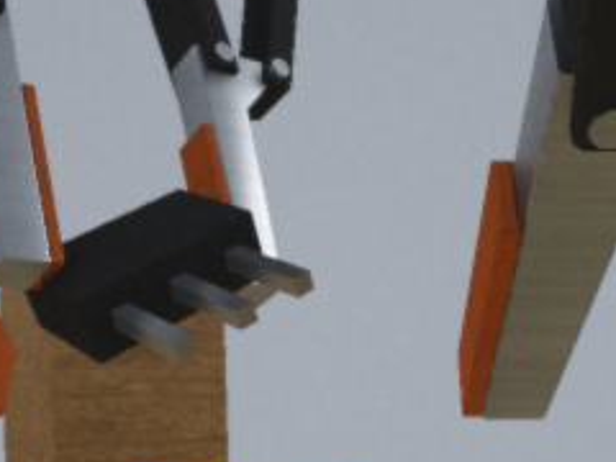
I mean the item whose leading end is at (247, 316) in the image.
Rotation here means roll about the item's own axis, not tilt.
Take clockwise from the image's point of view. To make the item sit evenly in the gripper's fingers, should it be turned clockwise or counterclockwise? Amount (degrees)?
31° clockwise
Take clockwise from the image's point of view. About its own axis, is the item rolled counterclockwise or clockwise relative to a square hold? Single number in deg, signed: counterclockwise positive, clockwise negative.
31
